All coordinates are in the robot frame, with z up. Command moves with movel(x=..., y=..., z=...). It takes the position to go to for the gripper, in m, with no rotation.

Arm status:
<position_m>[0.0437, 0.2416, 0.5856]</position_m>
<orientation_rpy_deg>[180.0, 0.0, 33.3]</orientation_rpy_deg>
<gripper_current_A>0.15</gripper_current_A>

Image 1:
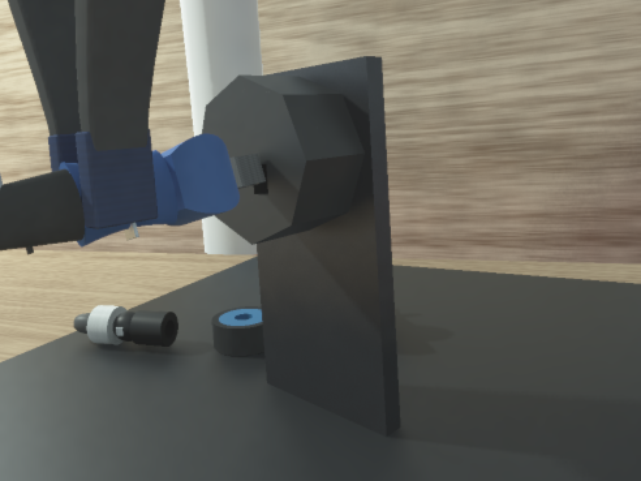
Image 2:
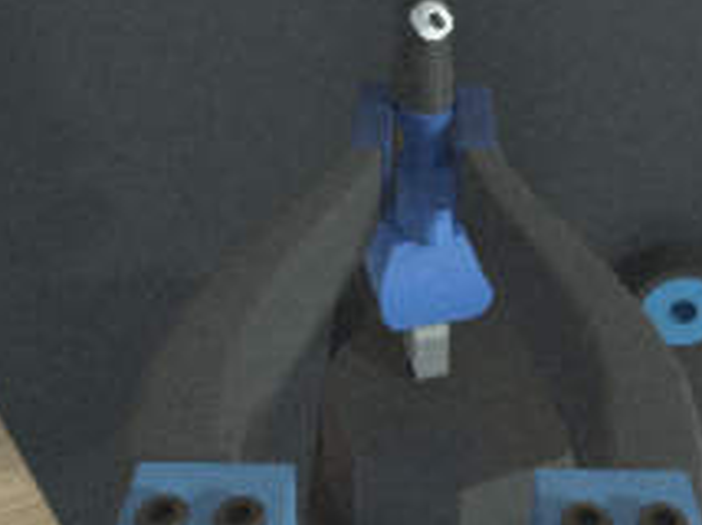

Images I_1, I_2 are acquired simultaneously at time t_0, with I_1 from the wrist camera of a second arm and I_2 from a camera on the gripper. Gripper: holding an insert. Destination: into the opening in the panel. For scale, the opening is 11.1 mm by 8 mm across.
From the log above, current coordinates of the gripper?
[0.0437, 0.2416, 0.5856]
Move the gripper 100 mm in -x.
movel(x=-0.0563, y=0.2416, z=0.5856)
